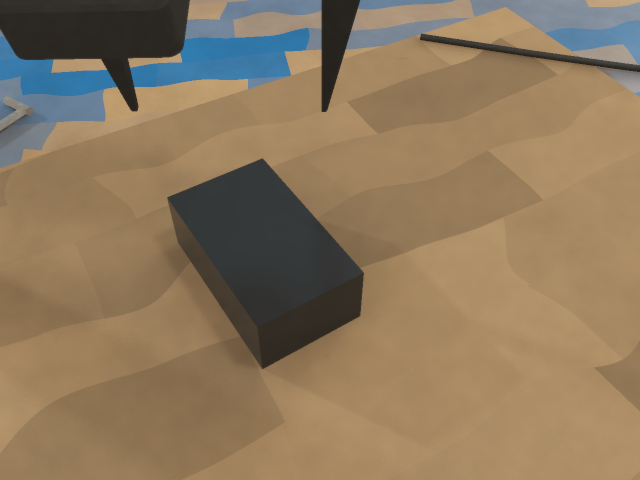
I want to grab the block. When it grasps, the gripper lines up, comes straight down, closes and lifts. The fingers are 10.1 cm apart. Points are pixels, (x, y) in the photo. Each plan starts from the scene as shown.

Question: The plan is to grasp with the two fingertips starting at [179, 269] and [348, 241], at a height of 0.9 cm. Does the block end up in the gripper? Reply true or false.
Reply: true

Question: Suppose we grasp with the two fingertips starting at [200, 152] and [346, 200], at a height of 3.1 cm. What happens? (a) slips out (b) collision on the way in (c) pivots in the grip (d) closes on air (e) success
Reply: a

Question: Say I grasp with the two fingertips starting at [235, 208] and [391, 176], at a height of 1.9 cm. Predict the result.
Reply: A finger hits the block on the way in.

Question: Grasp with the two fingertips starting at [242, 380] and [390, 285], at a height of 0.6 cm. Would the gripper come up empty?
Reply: No

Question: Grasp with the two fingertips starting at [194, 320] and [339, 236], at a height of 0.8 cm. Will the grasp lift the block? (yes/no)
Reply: yes

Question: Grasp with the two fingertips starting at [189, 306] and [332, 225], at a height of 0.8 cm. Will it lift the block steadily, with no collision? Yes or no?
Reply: Yes
